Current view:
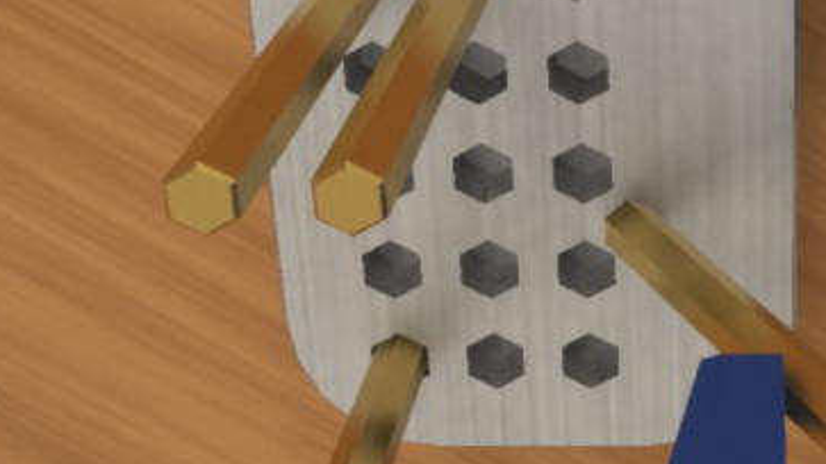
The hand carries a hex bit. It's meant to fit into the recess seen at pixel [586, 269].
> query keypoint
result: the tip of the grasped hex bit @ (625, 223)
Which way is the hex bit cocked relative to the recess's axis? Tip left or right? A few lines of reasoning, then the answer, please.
Tip at (625, 223)
20 mm back along its center line: (757, 343)
If it were straight, that would be at (603, 359)
The difference has a component of 150.4 px right
At about 14.48 px/mm, that's 150.4 / 14.48 = 10.4 mm
Its tail end leans asin(10.4 / 20) = 31° that way, so its tip points left
So: Left
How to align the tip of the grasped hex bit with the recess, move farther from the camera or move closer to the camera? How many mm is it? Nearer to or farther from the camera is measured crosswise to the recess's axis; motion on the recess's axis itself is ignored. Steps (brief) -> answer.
Tip at (625, 223), recess at (586, 269)
Gap along the axis ≈ 1.1 mm
Pushed straight in, it lands at (626, 217)
Its miss has a component of 58.3 px closer to the camera
Scale that way ≈ 11.01 px/mm
Offset = 58.3 / 11.01 = 5.3 mm
So: Farther, 5.3 mm
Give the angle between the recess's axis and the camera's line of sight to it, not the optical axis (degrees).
30 degrees
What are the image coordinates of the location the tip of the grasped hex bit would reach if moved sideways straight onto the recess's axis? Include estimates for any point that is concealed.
(585, 276)
